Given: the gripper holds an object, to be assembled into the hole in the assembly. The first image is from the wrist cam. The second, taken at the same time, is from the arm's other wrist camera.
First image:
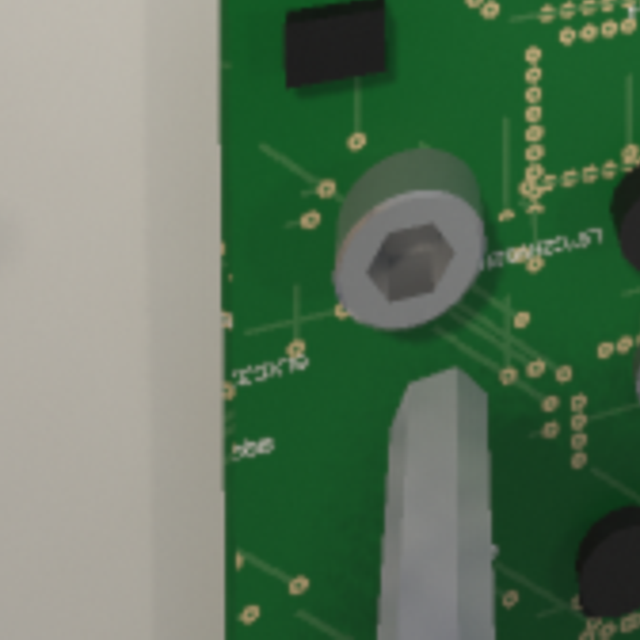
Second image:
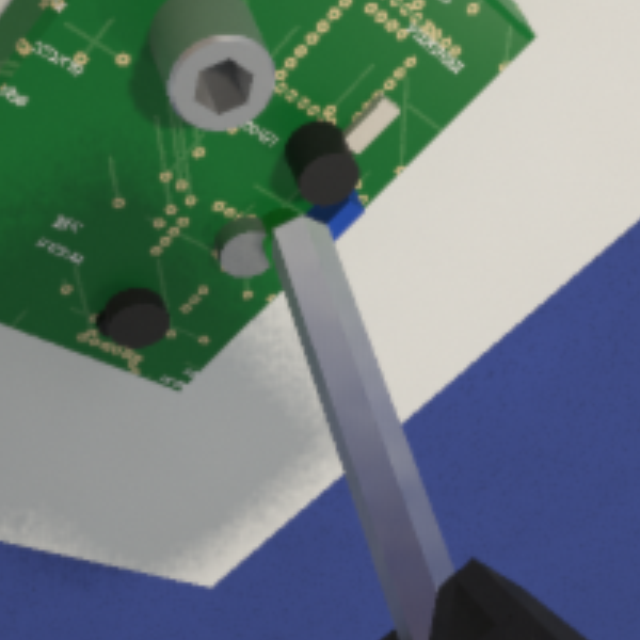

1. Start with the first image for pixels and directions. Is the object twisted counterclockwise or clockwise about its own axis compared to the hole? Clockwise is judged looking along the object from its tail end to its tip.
counterclockwise
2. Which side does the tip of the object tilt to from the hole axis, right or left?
right
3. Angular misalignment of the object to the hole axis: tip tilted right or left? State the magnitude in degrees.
right, 2°
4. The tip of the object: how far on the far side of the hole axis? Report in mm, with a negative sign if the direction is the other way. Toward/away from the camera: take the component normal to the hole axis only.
-0.4
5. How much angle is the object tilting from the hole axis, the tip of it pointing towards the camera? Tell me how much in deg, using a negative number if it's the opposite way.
2
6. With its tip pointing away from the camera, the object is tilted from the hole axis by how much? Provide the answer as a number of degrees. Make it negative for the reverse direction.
-2
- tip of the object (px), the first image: (439, 407)
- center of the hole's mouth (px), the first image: (411, 262)
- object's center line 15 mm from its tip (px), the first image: (436, 577)
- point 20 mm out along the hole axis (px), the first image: (415, 417)
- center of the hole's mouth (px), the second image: (223, 87)
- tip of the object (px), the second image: (298, 237)
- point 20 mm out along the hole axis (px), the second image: (283, 231)
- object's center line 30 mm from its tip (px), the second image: (392, 505)
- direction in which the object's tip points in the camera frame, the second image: [-0.30, -0.84, 0.44]
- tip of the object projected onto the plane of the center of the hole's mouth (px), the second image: (237, 91)
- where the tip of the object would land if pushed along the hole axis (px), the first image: (431, 252)
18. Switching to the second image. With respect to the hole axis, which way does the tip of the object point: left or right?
right
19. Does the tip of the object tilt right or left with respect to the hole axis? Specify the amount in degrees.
right, 3°
